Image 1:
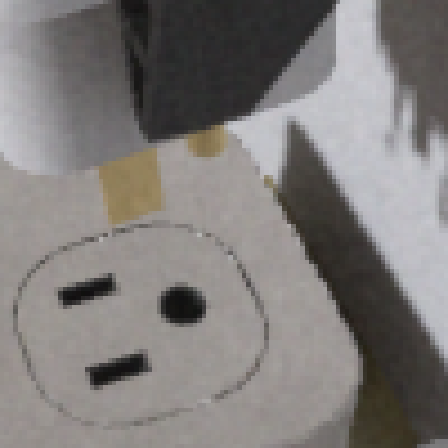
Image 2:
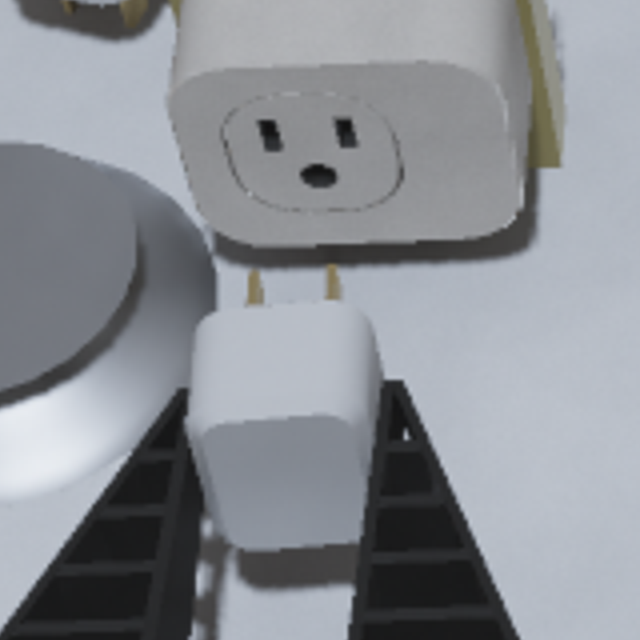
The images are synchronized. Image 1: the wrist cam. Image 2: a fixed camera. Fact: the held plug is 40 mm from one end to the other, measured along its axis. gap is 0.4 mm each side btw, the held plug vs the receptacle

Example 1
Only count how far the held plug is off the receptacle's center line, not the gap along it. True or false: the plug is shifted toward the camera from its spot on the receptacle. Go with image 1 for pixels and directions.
False

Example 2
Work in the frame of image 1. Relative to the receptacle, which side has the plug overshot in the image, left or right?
Right

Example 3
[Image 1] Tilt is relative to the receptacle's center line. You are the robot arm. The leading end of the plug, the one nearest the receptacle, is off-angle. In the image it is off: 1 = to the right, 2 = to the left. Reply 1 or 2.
1

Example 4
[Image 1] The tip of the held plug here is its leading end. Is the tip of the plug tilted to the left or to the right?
The tip is tilted to the right.
